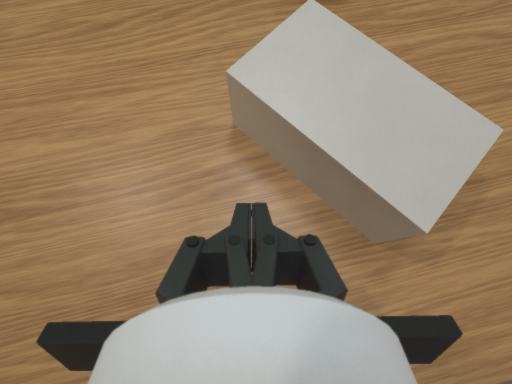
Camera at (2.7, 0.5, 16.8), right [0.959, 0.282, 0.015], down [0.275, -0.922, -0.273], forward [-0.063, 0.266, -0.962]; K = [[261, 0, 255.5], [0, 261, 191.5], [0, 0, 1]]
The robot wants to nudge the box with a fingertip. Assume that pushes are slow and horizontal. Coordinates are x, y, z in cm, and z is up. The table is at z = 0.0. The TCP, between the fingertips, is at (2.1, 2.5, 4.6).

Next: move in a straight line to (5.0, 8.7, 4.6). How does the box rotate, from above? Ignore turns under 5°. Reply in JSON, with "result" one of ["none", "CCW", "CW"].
{"result": "none"}

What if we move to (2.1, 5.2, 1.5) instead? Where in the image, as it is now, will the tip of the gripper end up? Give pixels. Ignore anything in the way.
(264, 186)

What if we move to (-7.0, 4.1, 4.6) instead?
(88, 140)
